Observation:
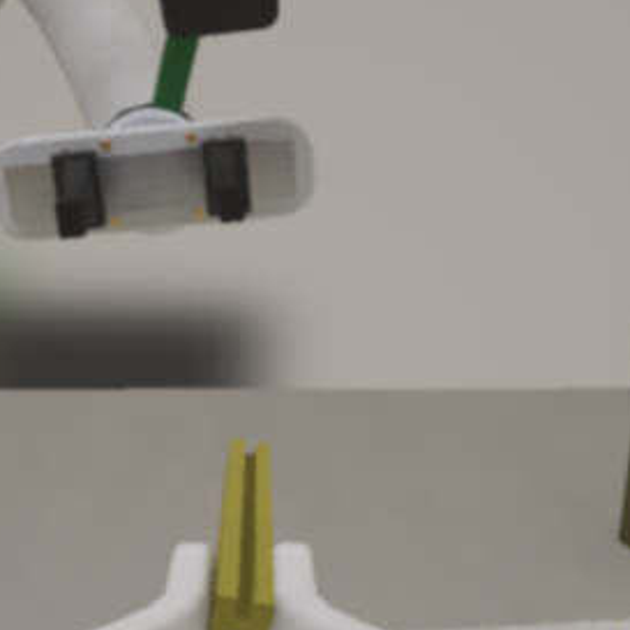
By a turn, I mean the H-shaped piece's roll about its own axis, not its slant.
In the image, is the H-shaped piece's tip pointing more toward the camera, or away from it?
away

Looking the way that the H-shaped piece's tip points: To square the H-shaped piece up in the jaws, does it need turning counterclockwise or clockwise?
counterclockwise

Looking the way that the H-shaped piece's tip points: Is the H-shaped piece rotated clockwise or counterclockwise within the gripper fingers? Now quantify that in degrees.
clockwise, 12°
